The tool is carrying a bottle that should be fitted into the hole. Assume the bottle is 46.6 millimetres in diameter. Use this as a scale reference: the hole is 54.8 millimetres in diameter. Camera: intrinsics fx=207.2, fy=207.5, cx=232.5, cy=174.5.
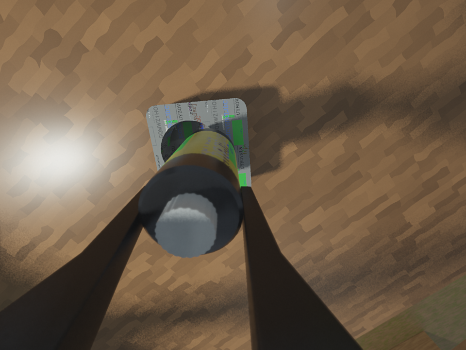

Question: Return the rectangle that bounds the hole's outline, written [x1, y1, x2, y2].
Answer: [160, 120, 220, 178]

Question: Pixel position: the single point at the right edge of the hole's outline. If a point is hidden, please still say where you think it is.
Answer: [220, 150]

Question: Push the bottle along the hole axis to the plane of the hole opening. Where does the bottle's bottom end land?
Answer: [209, 152]

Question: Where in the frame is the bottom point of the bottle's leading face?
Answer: [210, 176]

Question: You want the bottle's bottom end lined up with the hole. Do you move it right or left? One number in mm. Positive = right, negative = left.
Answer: -17.1

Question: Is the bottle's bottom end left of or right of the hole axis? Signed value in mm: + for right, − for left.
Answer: 17.1

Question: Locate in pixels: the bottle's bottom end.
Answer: [209, 154]

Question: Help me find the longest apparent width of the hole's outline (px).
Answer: 61 px

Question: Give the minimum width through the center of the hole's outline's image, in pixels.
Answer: 57 px

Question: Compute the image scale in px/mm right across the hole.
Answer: 1.1

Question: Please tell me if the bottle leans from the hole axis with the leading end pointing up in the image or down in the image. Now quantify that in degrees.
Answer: up, 3°

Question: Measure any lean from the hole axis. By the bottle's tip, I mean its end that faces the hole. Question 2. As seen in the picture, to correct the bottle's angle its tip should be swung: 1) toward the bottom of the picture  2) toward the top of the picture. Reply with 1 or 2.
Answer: 1

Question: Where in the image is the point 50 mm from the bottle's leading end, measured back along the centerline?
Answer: [203, 175]

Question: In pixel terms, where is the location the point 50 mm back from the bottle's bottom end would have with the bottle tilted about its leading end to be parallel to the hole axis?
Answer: [205, 171]

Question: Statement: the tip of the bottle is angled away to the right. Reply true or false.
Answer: true

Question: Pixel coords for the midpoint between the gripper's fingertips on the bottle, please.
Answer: [198, 190]

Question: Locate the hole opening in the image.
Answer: [191, 150]

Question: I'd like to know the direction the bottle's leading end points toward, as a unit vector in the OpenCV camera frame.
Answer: [-0.03, -0.37, 0.93]

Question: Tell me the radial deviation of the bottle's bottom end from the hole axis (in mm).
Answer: 17.1 mm
